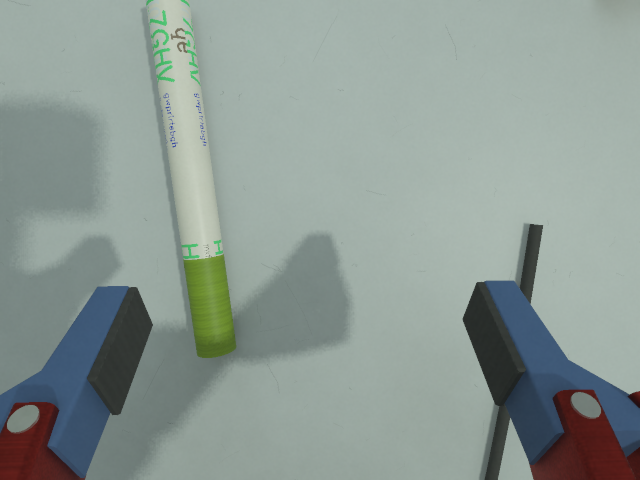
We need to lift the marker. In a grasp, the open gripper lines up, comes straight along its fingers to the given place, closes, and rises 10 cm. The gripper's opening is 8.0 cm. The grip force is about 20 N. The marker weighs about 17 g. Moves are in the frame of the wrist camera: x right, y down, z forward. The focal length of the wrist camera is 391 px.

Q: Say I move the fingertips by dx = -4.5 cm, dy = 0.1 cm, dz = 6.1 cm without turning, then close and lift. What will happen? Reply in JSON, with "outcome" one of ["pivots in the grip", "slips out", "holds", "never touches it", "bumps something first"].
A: {"outcome": "holds"}

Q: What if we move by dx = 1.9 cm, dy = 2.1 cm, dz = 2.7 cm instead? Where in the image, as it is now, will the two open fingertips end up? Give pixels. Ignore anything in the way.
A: [243, 358] and [495, 353]

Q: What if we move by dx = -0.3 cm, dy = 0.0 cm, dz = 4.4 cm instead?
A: [193, 285] and [414, 281]
